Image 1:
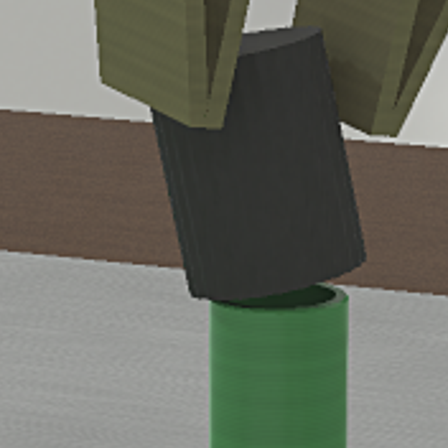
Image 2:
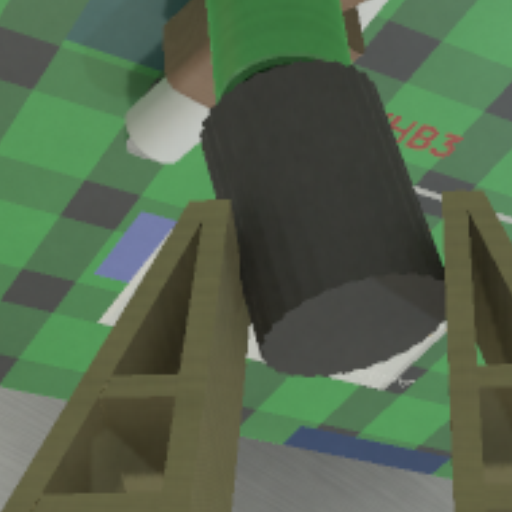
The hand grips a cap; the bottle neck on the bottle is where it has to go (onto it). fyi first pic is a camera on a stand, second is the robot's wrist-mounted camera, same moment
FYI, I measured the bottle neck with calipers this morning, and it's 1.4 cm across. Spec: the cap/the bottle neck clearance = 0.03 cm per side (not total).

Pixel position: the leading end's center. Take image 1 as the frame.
(278, 275)

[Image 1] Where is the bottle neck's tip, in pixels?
(279, 294)

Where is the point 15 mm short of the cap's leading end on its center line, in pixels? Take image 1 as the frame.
(248, 130)

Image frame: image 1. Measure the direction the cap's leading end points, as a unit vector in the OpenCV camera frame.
[0.17, 0.96, 0.20]

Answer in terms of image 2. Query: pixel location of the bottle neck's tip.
(287, 104)

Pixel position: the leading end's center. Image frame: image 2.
(290, 119)

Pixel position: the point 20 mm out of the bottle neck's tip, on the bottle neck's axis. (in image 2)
(309, 265)

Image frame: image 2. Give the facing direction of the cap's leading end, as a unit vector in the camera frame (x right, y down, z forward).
[-0.28, -0.80, 0.52]

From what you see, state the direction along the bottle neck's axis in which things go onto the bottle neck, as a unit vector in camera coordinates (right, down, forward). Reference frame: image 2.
[-0.13, -0.75, 0.65]

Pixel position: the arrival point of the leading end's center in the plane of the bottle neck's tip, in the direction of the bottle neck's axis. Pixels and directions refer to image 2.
(288, 105)

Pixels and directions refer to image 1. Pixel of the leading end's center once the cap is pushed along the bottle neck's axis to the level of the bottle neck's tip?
(278, 294)

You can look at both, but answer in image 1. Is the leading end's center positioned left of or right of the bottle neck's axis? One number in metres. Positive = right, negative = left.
0.000

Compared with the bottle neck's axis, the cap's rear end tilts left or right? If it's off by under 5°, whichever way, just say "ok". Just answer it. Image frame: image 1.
Left

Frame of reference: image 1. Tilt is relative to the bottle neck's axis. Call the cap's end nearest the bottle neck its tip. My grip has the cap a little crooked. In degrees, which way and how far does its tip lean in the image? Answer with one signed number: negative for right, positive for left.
-12°
